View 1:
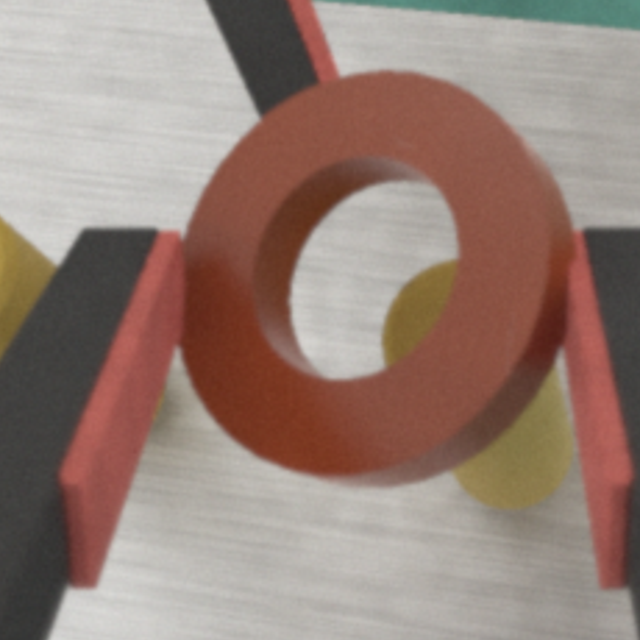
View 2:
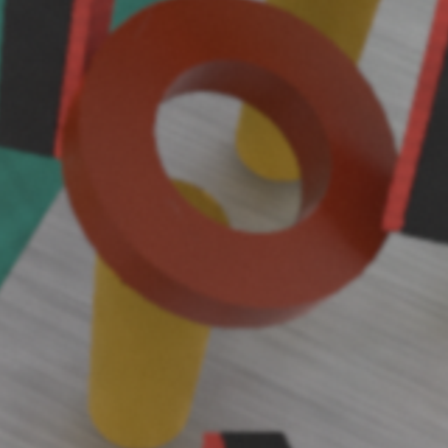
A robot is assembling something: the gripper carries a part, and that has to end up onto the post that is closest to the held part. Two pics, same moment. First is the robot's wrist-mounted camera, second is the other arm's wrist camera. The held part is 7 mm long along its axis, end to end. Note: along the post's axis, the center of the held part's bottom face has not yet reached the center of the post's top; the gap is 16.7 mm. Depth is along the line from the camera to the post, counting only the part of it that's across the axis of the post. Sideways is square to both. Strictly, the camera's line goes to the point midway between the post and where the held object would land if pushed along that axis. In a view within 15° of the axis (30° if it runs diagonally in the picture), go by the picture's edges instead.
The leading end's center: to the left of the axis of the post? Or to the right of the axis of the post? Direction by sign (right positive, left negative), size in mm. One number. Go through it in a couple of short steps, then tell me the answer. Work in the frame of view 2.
Leading end at [218, 173], post at [164, 231]
Gap along the axis ≈ 16.7 mm
Pushed straight on, it lands at [203, 245]
Its miss has a component of 40.4 px right
Scale that way ≈ 8.09 px/mm
Offset = 40.4 / 8.09 = 5.0 mm
Answer: 5.0

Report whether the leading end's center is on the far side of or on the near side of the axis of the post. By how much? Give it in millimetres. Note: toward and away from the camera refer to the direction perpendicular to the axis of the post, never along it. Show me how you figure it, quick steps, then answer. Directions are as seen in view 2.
View 2: leading end at [218, 173], post at [164, 231]
View 1: leading end at [387, 286], post at [462, 335]
Let g be the gap along the axis, d the offset away from view 2's camera, and s the offset to the right in view 2
s ≈ 5.0 mm
In view 2 it looks 7.2 mm out along the axis: 0.49 g + 0.87 d - 0.03 s = 7.2
In view 1 it looks 6.8 mm out along the axis: 0.28 g - 0.93 d + 0.24 s = 6.8
Solving: g = 16.7 mm, d = -1.0 mm
Answer: 1.0 mm to the near side

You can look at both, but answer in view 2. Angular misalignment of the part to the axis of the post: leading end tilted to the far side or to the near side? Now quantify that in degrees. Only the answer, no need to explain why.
2° to the far side

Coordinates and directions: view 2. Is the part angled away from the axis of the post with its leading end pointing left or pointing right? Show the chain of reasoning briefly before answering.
Leading end at [218, 173]
10 mm back along its center line: [256, 132]
If it were straight, that would be at [229, 122]
The difference has a component of 28.0 px right
At about 9.62 px/mm, that's 28.0 / 9.62 = 2.9 mm
Its tail end leans asin(2.9 / 10) = 17° that way, so its leading end points left
Answer: Left
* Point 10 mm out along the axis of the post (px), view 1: [451, 307]
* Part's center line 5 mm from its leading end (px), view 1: [363, 271]
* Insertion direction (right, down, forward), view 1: [0.12, 0.37, 0.92]
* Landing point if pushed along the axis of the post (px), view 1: [413, 333]
